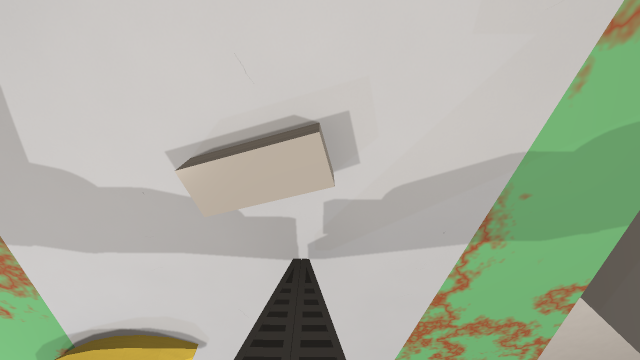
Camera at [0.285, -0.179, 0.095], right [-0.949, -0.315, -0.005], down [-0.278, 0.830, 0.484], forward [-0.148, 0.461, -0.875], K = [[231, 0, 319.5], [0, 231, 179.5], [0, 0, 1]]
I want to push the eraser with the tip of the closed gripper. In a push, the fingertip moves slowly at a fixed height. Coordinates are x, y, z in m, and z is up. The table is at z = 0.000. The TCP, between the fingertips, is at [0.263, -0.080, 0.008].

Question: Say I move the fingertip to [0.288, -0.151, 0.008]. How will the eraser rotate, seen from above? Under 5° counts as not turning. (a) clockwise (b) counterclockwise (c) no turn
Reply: b
